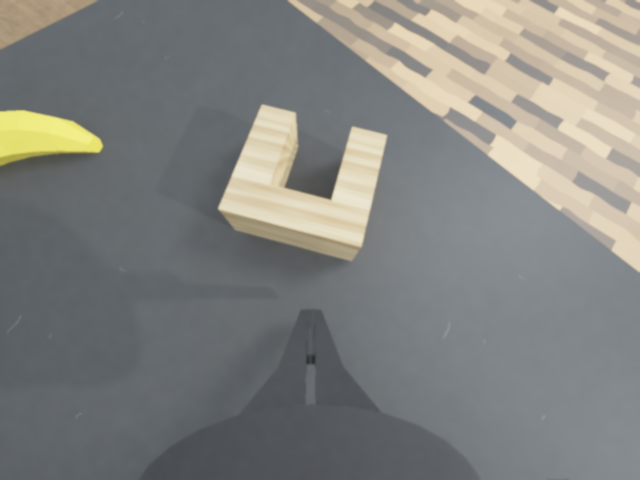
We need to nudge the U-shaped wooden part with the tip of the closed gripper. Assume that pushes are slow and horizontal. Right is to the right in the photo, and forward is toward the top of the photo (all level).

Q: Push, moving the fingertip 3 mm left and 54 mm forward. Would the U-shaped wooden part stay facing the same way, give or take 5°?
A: Yes

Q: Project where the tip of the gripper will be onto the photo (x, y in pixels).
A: (306, 215)

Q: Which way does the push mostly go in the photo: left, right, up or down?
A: up

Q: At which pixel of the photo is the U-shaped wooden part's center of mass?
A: (305, 191)

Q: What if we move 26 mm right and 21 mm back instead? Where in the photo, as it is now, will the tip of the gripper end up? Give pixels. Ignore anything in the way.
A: (362, 356)

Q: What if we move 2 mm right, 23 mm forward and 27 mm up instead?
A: (316, 256)
